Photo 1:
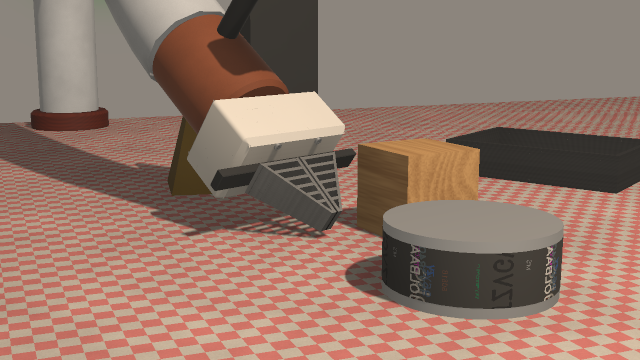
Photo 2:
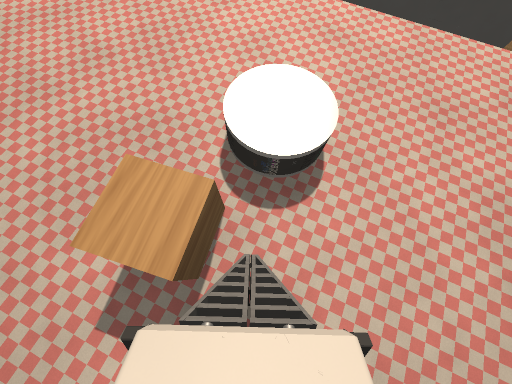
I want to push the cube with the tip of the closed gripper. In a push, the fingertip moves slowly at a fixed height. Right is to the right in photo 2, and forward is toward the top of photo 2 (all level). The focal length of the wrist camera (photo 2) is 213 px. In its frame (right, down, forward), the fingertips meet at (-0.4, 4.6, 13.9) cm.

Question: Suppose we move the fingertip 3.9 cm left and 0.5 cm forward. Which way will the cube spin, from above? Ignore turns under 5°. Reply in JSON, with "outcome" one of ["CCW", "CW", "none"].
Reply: {"outcome": "CW"}
